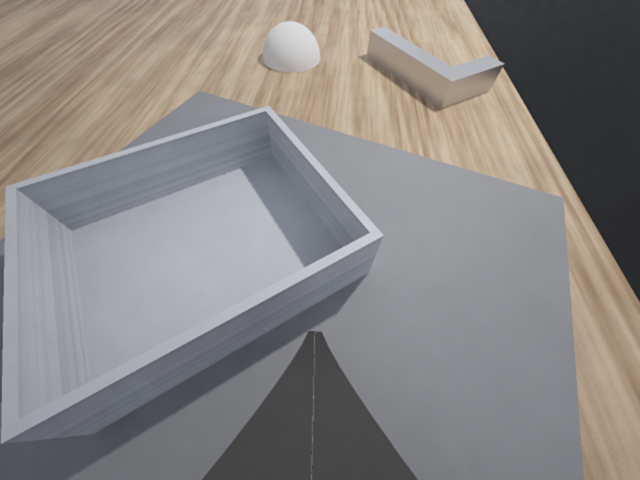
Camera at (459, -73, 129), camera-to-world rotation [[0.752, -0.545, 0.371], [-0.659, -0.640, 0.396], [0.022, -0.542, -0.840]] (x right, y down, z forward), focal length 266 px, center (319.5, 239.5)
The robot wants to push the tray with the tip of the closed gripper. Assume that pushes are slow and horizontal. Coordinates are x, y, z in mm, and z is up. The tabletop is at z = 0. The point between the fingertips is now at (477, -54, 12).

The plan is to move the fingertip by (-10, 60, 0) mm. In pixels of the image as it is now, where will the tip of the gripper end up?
(220, 258)

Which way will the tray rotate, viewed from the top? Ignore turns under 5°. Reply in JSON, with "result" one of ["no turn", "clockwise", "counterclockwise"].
{"result": "no turn"}

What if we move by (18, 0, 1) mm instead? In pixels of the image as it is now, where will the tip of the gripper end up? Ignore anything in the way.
(345, 311)

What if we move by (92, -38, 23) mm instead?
(539, 249)

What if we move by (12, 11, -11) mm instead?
(319, 309)
